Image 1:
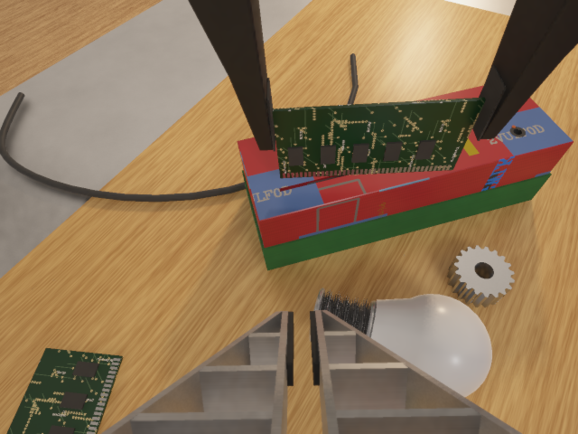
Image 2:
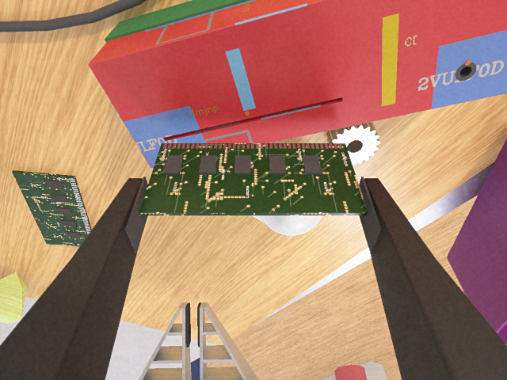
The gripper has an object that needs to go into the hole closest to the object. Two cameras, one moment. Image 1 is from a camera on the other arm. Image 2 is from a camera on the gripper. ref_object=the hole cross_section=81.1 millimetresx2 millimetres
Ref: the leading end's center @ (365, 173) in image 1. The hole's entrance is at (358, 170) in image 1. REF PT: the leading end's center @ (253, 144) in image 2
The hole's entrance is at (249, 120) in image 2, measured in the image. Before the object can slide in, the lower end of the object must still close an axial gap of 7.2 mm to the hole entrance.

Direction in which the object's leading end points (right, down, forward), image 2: [0.00, -0.70, 0.71]

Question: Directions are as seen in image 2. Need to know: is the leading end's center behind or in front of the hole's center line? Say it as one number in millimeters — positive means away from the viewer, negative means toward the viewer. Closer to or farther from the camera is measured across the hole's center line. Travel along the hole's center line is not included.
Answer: 8
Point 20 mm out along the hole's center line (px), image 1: (362, 141)
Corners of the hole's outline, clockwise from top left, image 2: (165, 137), (338, 98), (339, 102), (167, 140)
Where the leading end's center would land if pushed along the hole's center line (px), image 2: (253, 135)
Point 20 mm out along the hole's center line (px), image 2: (249, 147)

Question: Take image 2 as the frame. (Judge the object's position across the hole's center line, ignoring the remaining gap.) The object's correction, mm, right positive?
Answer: -2 mm

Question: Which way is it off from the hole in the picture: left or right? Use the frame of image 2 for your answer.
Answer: Right
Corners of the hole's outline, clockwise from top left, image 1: (282, 187), (429, 151), (431, 154), (283, 190)

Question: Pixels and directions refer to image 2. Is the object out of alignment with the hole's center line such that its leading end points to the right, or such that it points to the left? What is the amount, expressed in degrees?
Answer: 0°

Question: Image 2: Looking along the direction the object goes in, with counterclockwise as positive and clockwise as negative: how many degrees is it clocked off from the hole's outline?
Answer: -14°
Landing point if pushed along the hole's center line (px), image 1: (364, 182)

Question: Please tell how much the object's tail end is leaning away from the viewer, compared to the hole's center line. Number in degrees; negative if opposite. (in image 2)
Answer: 1

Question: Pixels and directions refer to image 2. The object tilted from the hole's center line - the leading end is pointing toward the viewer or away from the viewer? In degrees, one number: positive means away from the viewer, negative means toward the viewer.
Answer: -1

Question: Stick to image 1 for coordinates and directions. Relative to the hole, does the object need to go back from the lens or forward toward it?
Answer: Back from the lens, 7 mm.

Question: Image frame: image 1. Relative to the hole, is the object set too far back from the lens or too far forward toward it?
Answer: Too far forward toward the lens, 7 mm.
